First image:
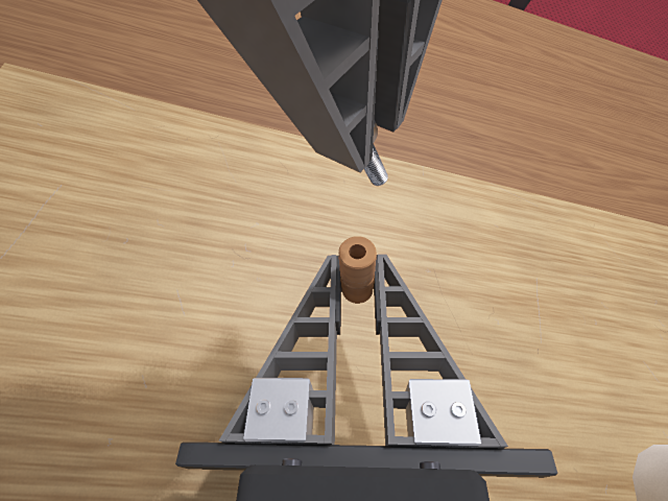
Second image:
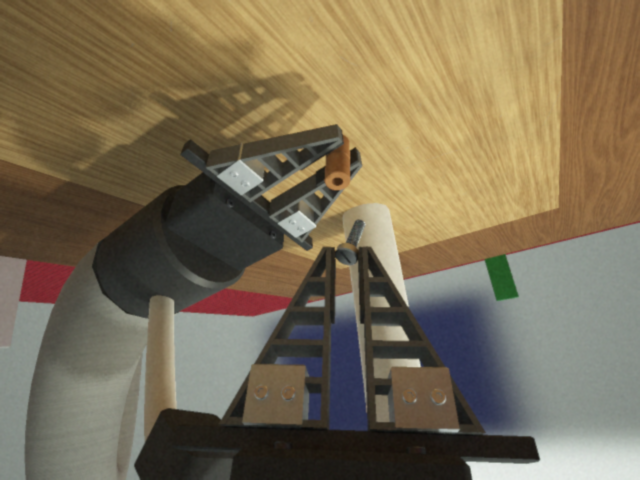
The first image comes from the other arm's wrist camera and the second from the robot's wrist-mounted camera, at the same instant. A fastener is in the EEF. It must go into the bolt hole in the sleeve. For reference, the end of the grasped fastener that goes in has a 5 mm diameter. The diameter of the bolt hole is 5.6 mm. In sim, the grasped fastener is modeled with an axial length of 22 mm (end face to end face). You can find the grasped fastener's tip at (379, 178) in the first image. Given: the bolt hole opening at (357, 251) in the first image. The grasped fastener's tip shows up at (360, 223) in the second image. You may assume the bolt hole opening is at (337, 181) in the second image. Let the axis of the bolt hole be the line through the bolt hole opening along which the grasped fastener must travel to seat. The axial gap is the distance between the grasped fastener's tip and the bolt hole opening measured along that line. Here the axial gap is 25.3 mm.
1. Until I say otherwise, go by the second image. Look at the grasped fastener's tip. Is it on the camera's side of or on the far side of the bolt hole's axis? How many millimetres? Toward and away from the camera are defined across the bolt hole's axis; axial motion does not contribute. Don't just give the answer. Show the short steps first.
The second image: leading end at (360, 223), bolt hole at (337, 181)
The first image: leading end at (379, 178), bolt hole at (357, 251)
Let g be the gap along the axis, d the offset away from the second image's camera, and s the offset to the right in the second image
s ≈ 10.1 mm
In the second image it looks 17.9 mm out along the axis: 0.7 g + 0.72 d - 0.03 s = 17.9
In the first image it looks 19.9 mm out along the axis: 0.51 g - 0.45 d + 0.73 s = 19.9
Solving: g = 25.2 mm, d = 0.8 mm
=> far side, 0.8 mm
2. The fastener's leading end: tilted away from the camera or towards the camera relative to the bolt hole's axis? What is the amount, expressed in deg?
away, 12°
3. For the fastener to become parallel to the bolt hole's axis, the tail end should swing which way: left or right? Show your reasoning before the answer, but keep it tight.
Leading end at (360, 223)
20 mm back along its center line: (347, 254)
If it were straight, that would be at (361, 262)
The difference has a component of 14.5 px left
At about 2.52 px/mm, that's 14.5 / 2.52 = 5.8 mm
Its tail end leans asin(5.8 / 20) = 17° that way, so its leading end points right
=> right
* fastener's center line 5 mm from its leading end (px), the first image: (374, 168)
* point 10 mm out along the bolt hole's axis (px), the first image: (357, 234)
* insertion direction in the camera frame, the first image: [0.06, 0.51, 0.86]
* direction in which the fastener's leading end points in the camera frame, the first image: [0.37, 0.36, 0.86]
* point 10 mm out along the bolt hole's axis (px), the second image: (337, 196)
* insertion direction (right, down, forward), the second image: [0.04, -0.81, 0.59]
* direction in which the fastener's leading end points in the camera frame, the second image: [0.34, -0.65, 0.68]
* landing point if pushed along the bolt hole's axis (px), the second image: (358, 182)
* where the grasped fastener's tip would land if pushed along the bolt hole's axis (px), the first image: (375, 230)
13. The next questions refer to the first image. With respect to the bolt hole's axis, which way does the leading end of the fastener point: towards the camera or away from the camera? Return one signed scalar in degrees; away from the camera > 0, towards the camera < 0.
10
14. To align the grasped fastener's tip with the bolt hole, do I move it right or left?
left
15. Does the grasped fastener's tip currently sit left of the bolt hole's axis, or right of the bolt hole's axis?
right
